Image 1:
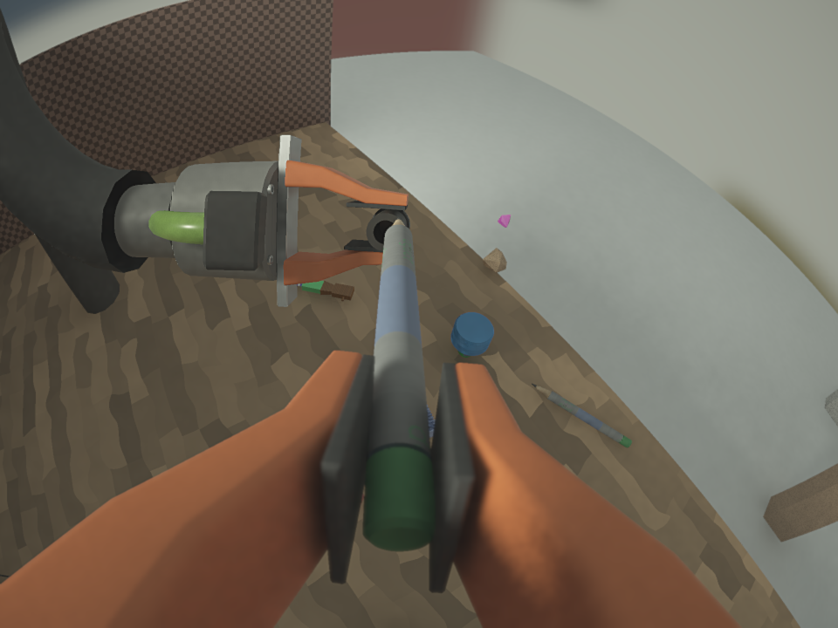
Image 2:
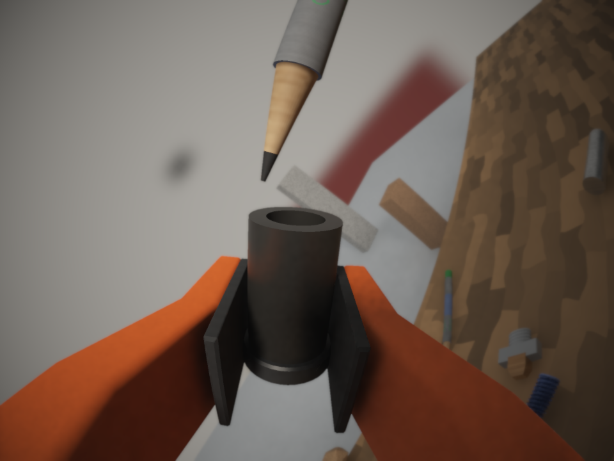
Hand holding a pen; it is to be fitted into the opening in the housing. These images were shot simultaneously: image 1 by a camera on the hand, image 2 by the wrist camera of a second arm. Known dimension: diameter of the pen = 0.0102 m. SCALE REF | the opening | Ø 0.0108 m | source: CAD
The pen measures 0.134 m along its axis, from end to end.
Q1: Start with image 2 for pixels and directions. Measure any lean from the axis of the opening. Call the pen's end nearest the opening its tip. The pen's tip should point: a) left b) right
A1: b
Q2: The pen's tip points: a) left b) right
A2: a
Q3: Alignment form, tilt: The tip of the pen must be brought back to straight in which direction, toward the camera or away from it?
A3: The tip must be brought back 3.1° away from the camera.
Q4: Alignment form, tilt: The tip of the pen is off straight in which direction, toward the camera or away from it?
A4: The tip is off straight by 3.1° toward the camera.
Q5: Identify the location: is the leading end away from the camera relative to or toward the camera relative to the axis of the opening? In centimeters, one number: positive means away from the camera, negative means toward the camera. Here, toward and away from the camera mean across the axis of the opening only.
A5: 0.6
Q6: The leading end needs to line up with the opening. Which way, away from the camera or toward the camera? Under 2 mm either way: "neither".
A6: toward
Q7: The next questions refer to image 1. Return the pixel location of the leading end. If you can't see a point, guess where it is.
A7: [398, 218]
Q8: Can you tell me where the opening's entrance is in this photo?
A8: [385, 232]
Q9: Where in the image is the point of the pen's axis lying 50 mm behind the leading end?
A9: [398, 267]
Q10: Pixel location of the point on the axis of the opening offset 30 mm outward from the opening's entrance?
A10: [378, 242]
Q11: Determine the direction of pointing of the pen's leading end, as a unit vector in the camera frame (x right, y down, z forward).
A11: [-0.05, -0.52, 0.85]
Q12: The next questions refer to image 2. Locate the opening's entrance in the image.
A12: [295, 217]
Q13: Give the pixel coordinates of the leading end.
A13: [263, 181]
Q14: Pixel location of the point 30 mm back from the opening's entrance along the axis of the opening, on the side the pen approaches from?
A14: [309, 52]
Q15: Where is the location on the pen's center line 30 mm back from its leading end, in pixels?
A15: [306, 43]
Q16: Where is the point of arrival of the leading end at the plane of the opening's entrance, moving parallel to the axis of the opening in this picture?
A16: [261, 207]
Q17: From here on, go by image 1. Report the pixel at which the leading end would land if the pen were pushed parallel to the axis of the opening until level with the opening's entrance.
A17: [399, 217]
